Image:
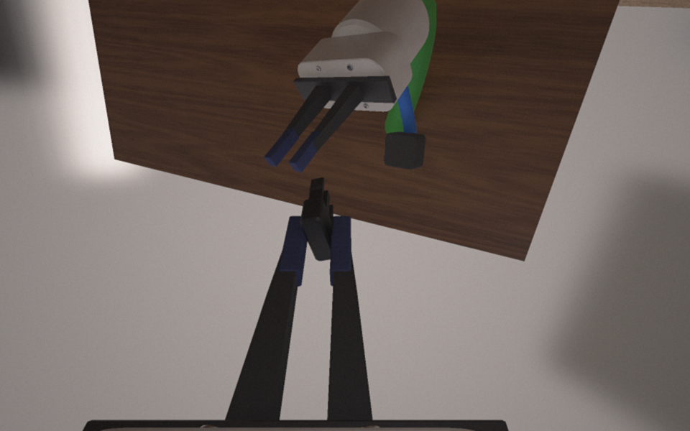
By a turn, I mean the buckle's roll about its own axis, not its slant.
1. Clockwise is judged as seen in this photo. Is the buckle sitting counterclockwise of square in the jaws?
yes
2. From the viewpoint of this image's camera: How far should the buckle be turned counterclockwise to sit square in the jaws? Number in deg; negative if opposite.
-14
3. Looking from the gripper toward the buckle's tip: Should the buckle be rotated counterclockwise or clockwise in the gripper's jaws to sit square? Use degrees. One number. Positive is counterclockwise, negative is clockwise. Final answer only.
-14
